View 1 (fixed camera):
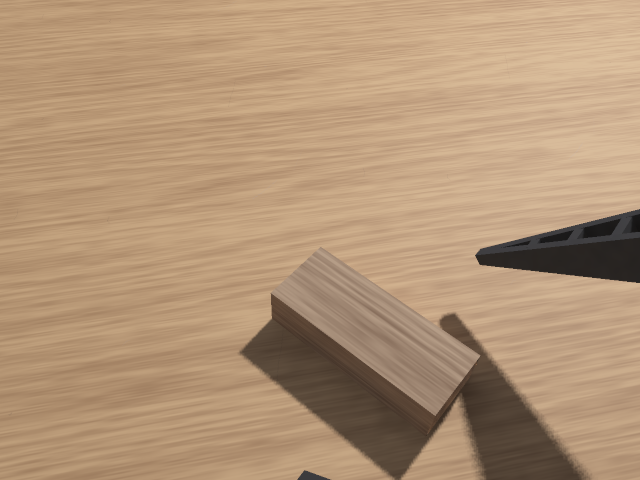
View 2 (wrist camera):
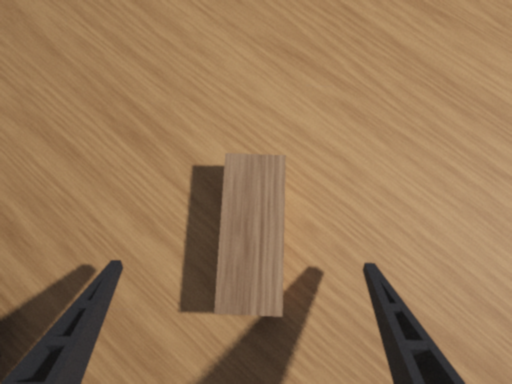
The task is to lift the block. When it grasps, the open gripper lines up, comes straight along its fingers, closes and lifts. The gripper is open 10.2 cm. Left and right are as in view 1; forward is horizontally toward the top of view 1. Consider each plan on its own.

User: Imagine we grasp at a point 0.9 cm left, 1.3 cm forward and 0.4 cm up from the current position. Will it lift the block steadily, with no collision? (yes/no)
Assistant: no

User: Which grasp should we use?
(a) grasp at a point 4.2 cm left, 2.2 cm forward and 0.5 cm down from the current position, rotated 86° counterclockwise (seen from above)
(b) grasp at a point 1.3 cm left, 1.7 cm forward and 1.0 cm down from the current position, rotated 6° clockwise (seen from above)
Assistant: (b)

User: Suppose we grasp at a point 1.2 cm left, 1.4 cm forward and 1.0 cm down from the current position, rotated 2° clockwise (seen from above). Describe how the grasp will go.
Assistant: It's held firmly, and lifts cleanly.

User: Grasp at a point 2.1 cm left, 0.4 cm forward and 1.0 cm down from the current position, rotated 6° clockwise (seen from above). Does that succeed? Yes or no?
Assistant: Yes

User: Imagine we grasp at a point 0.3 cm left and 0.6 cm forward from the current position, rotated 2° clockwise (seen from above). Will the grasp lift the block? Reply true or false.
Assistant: false

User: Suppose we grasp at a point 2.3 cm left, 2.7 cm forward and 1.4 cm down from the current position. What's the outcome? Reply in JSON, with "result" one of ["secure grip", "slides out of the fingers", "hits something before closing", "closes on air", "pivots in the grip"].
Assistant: {"result": "secure grip"}

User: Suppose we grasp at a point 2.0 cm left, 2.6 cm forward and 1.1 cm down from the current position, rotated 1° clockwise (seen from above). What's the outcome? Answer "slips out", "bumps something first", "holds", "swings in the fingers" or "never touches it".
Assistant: holds

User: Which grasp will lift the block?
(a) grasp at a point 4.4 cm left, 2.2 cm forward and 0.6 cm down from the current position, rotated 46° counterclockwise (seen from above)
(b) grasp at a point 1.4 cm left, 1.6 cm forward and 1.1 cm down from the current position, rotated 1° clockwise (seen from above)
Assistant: (b)
